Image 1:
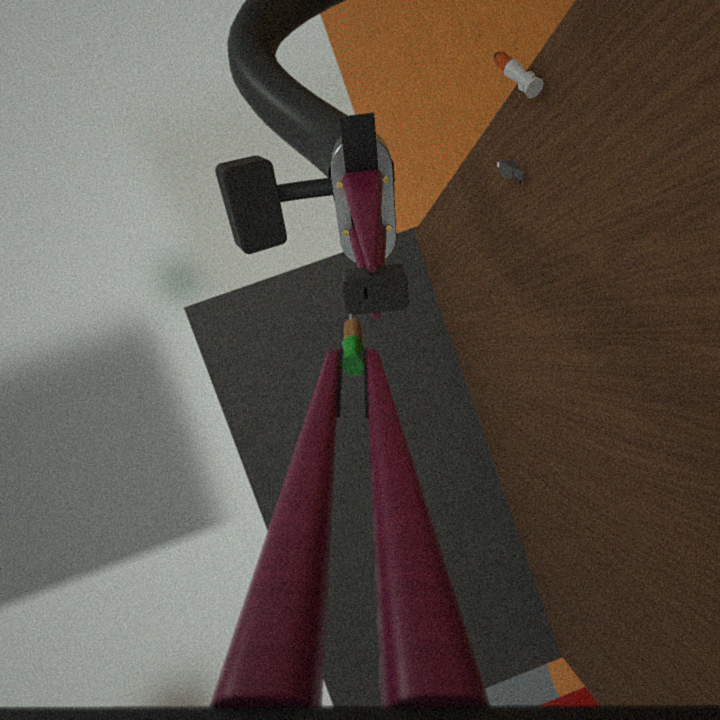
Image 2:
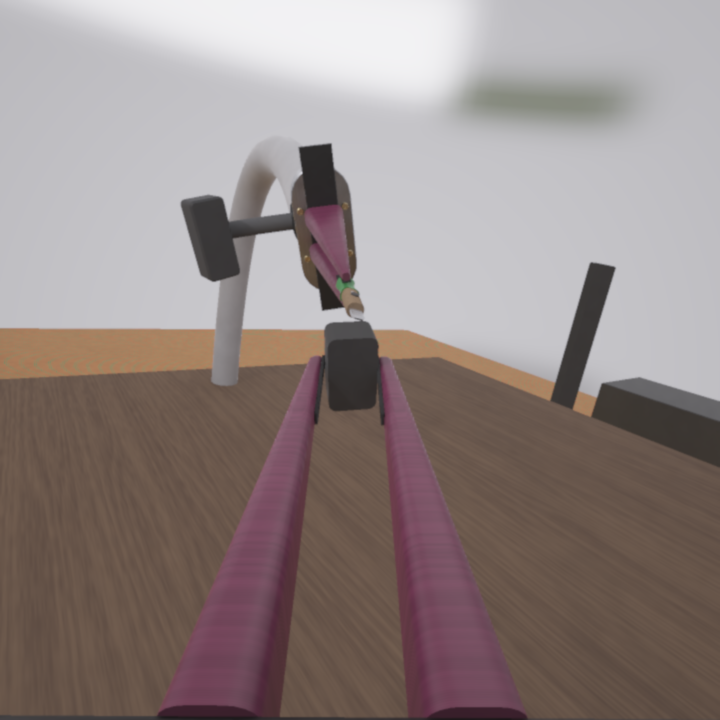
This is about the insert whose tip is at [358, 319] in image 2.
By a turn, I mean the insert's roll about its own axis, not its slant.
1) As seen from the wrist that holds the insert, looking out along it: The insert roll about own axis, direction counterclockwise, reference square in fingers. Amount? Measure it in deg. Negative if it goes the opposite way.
25
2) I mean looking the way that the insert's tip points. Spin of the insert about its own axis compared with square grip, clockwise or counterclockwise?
Counterclockwise
